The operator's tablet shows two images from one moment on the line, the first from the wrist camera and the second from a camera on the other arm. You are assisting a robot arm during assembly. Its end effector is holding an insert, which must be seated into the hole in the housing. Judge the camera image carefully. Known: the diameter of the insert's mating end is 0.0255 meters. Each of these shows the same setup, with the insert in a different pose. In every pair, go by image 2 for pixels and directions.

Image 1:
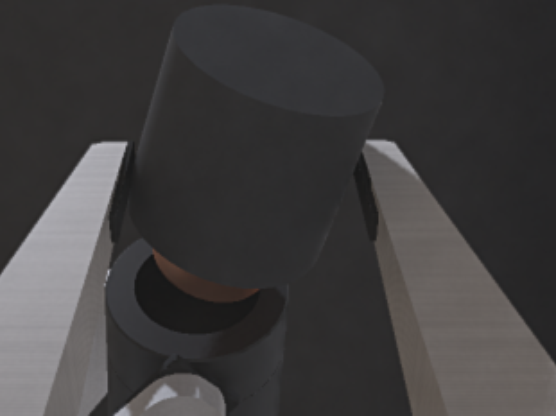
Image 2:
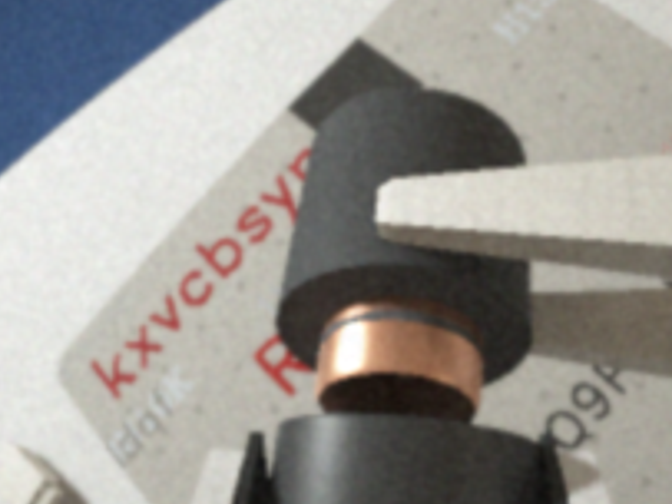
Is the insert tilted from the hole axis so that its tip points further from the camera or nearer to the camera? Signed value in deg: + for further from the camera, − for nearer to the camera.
-13.9

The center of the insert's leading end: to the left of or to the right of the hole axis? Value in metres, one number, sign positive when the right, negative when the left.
-0.0020

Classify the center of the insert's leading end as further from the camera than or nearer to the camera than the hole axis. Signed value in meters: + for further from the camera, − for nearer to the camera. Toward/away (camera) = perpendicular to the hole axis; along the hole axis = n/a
0.0024
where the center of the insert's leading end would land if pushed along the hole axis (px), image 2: (394, 440)
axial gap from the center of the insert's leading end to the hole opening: 0.0050 m

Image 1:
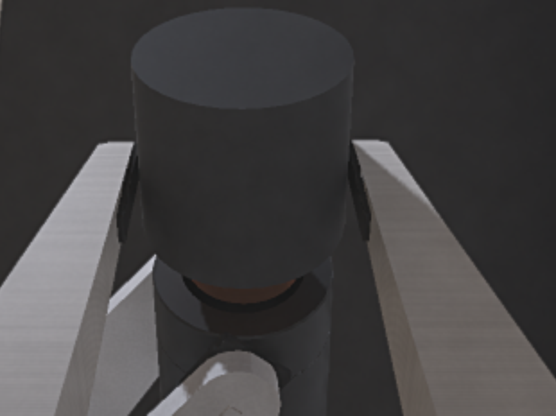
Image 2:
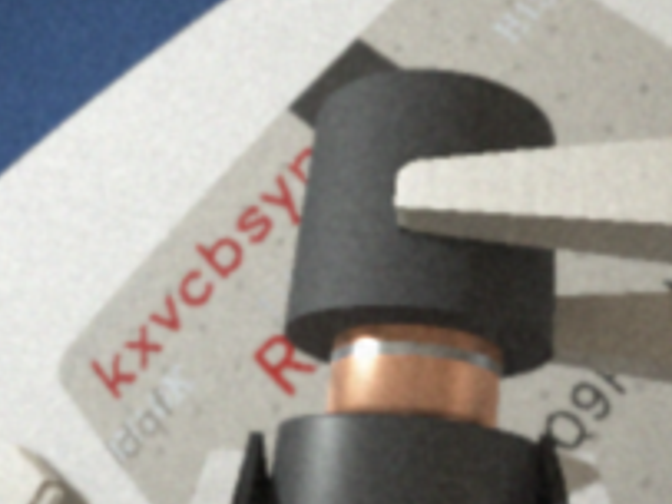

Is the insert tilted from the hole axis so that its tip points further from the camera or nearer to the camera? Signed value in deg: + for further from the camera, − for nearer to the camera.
0.0

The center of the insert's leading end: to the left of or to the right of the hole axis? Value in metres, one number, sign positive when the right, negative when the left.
0.0004

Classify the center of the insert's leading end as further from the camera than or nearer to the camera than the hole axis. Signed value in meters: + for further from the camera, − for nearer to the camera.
0.0002
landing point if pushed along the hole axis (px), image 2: (410, 439)
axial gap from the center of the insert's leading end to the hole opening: 0.0017 m

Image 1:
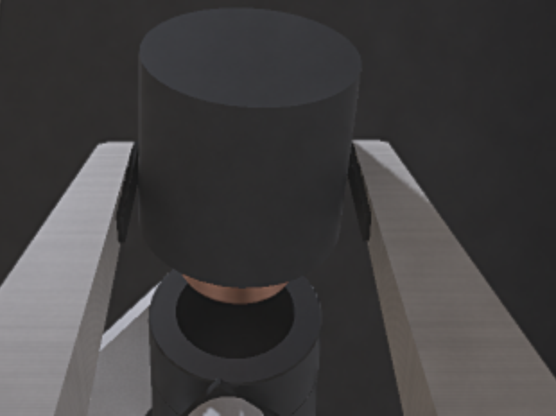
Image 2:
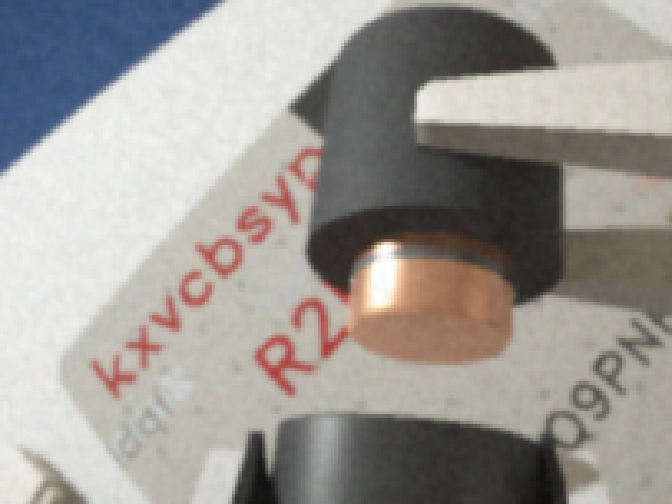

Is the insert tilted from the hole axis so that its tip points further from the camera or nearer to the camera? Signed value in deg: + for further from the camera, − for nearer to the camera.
-2.4

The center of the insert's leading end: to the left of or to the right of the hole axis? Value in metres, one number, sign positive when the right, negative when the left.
0.0020

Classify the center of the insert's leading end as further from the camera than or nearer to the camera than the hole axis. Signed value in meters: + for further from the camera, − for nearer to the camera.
-0.0001
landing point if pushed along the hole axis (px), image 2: (421, 440)
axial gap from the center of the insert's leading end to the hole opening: 0.0154 m

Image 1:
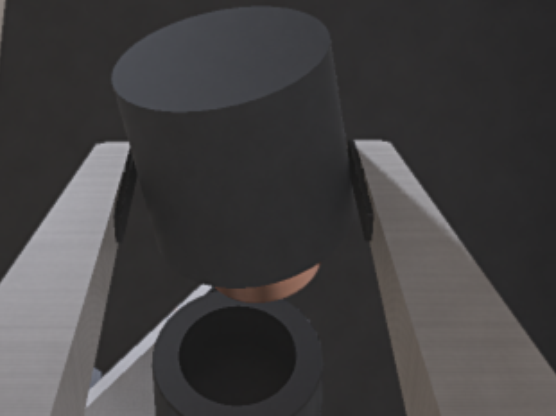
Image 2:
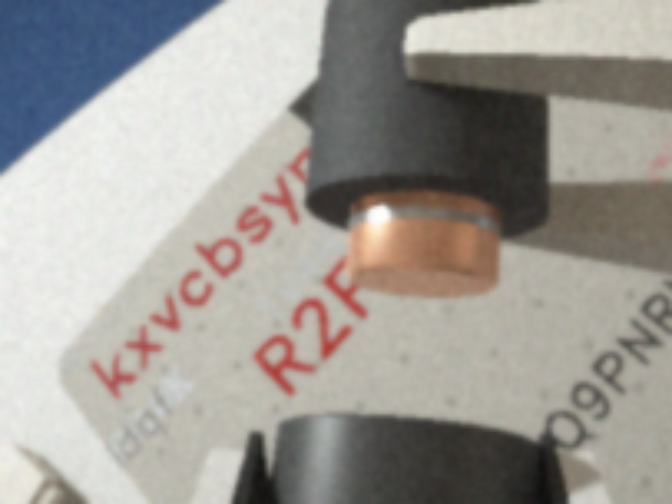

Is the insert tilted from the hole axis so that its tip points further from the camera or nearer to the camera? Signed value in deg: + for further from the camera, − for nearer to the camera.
9.9

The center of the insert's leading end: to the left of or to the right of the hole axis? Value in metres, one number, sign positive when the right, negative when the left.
0.0003

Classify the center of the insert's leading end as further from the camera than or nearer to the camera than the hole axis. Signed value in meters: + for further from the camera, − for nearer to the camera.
0.0060
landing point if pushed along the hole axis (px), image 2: (409, 445)
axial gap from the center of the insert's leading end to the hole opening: 0.0266 m

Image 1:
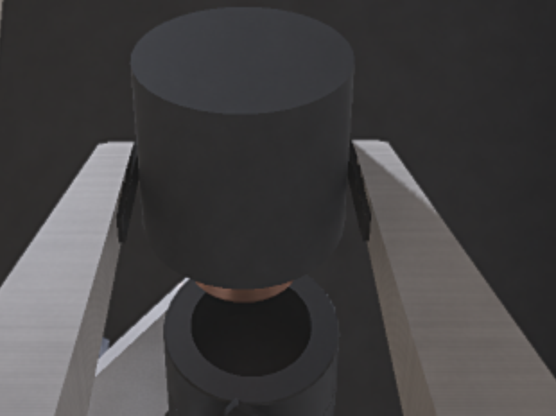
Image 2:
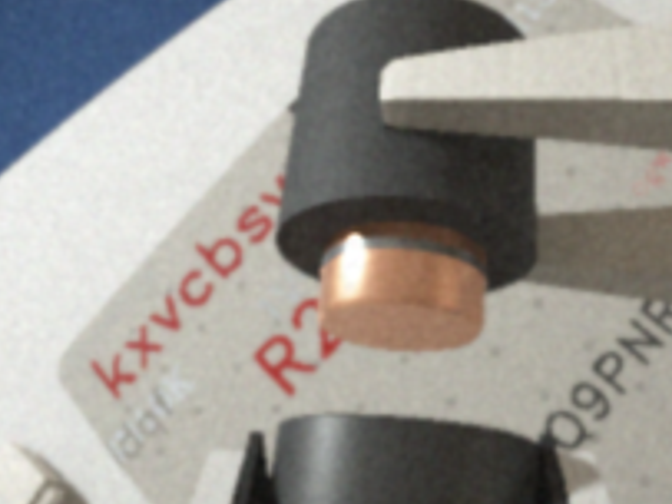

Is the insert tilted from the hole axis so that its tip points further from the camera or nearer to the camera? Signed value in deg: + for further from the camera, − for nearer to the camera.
-0.1

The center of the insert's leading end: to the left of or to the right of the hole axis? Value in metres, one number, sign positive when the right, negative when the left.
-0.0025

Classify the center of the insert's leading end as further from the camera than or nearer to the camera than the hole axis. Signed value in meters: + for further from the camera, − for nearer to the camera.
-0.0013
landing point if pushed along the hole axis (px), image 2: (390, 436)
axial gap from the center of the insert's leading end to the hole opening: 0.0163 m

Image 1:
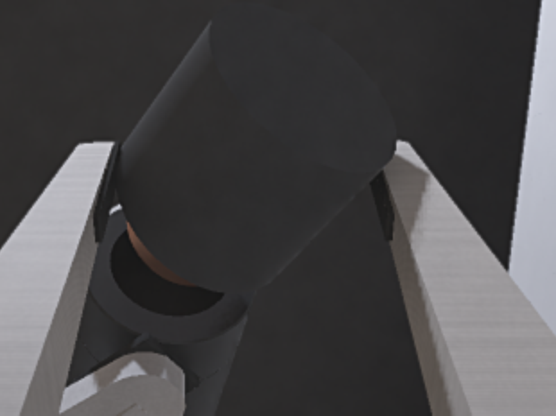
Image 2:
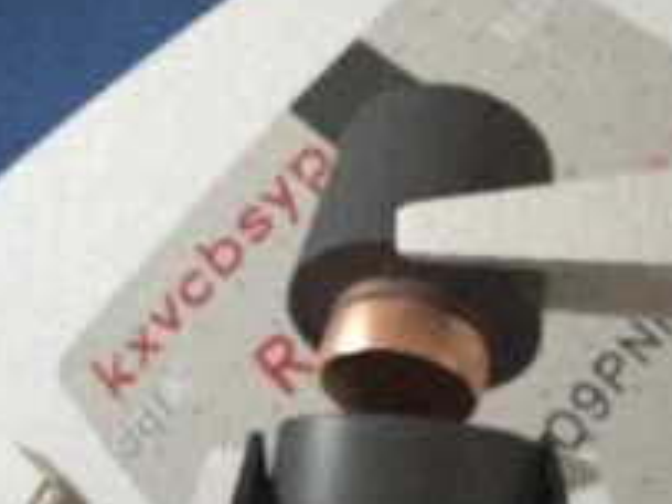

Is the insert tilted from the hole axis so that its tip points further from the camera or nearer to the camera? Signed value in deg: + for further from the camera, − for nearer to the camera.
-17.7

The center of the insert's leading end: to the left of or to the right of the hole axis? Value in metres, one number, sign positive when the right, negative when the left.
-0.0021

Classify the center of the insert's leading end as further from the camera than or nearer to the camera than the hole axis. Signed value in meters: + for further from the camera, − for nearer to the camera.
0.0000
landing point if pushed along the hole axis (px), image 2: (393, 438)
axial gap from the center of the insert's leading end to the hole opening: 0.0067 m
